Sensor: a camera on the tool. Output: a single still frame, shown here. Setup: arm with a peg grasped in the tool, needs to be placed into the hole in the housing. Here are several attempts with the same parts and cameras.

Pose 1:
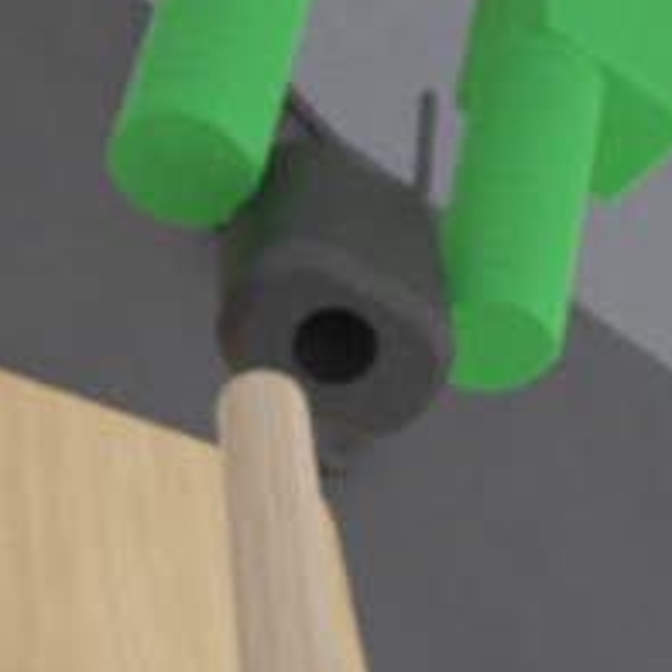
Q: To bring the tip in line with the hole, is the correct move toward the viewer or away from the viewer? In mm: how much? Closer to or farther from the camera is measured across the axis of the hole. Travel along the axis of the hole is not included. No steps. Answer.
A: 8.8 mm away
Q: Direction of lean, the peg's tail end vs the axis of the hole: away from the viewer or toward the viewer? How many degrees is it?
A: 3 degrees away
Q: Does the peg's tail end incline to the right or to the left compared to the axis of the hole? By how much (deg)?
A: 4 degrees right
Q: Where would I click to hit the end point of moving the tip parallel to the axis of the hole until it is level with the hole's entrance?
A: (262, 260)

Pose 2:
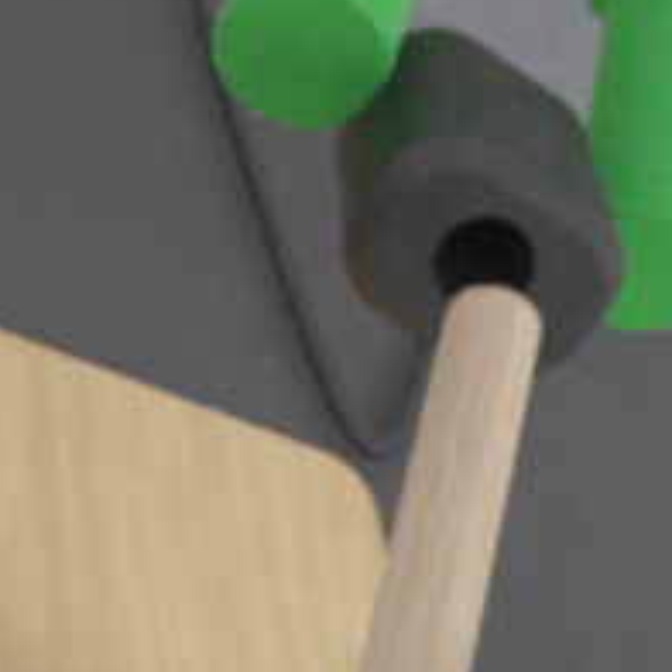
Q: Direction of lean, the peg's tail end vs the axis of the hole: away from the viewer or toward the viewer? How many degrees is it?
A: 12 degrees away
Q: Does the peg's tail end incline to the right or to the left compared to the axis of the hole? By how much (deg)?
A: 17 degrees left
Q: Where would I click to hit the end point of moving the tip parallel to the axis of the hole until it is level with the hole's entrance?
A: (482, 265)

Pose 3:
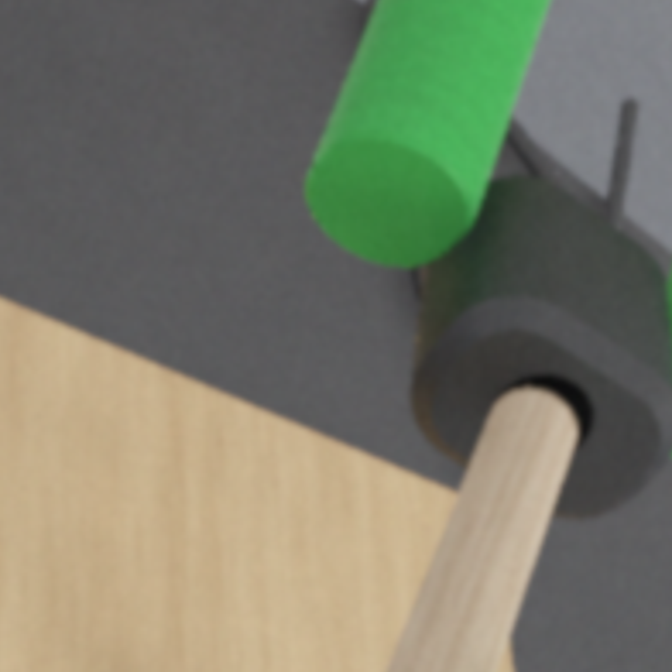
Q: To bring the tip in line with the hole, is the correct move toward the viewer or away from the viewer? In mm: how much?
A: 1.3 mm away
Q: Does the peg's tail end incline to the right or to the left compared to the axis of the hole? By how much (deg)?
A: 12 degrees left
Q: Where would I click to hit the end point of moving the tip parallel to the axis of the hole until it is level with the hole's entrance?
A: (532, 403)

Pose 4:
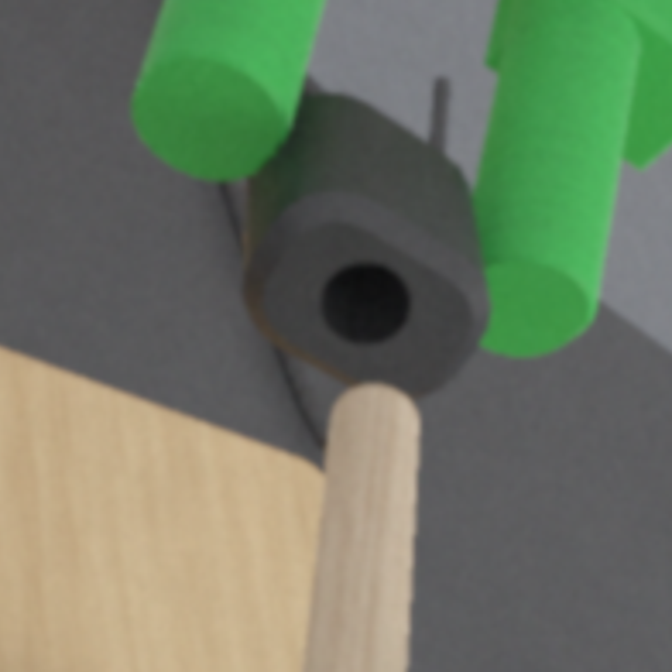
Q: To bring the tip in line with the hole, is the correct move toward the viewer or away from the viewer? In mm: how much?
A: 1.6 mm away
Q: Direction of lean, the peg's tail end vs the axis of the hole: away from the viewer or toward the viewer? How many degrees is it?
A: 0 degrees
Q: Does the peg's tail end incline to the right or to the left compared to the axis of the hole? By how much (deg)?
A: 5 degrees left
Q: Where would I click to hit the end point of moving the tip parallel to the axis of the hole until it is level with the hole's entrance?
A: (364, 288)

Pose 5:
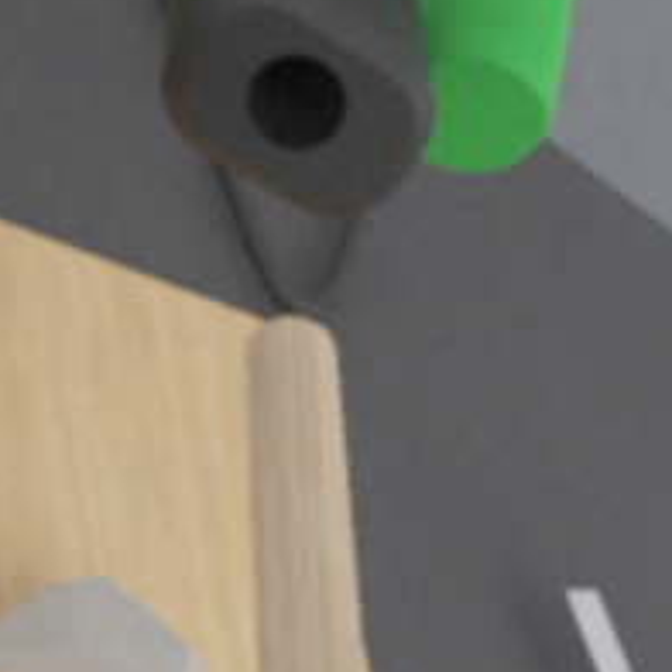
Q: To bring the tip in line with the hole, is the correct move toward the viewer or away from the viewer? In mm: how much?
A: 8.4 mm toward
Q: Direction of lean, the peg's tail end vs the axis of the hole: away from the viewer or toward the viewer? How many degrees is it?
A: 6 degrees away
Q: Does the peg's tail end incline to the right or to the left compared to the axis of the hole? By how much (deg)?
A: 1 degree right
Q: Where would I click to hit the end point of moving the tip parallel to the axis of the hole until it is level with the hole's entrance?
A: (283, 197)

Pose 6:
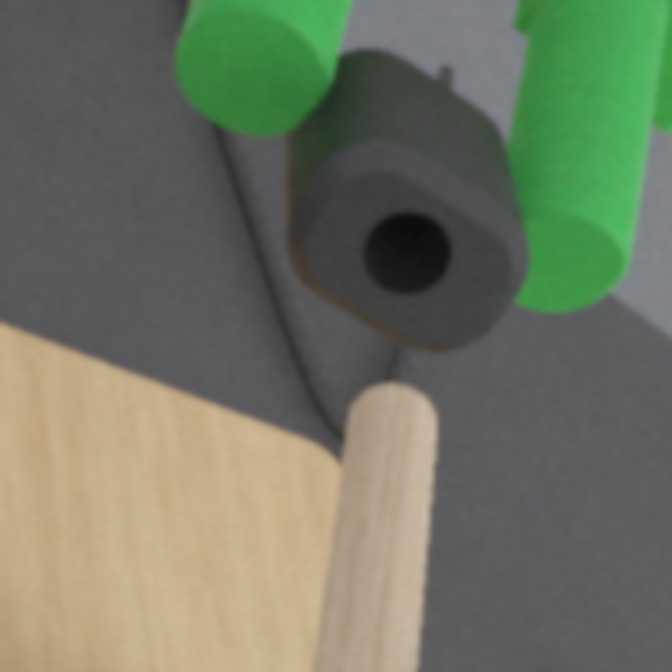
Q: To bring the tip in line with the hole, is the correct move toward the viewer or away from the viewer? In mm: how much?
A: 0.2 mm toward
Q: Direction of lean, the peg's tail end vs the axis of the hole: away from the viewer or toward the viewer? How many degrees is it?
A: 0 degrees
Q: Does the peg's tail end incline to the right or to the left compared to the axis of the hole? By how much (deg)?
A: 7 degrees left
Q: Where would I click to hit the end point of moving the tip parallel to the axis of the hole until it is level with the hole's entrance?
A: (376, 259)

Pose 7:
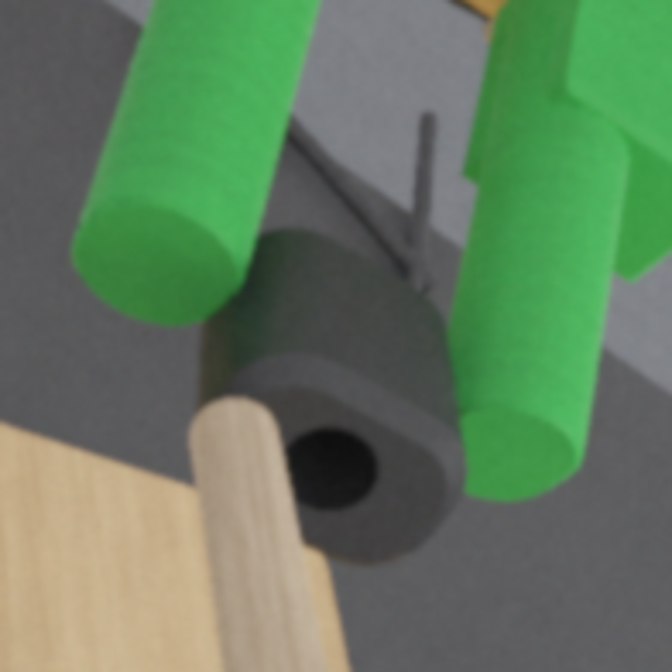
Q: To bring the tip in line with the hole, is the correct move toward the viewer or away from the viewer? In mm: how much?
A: 3.5 mm away
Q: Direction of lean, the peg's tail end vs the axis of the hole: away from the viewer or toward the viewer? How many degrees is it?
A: 1 degree toward
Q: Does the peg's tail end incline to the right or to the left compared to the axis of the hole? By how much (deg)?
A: 6 degrees right
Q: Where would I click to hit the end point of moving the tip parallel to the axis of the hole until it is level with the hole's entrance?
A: (233, 433)

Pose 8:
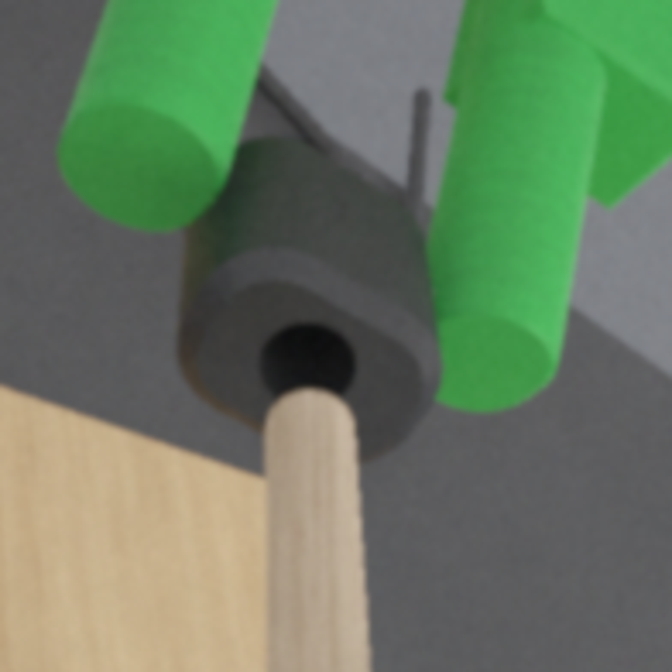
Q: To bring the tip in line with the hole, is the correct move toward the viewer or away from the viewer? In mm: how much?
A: 0.0 mm
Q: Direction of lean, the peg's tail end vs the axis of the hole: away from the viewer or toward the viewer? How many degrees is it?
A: 0 degrees
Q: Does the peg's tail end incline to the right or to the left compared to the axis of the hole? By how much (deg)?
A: 0 degrees
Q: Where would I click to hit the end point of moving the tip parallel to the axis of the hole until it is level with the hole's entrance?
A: (307, 365)
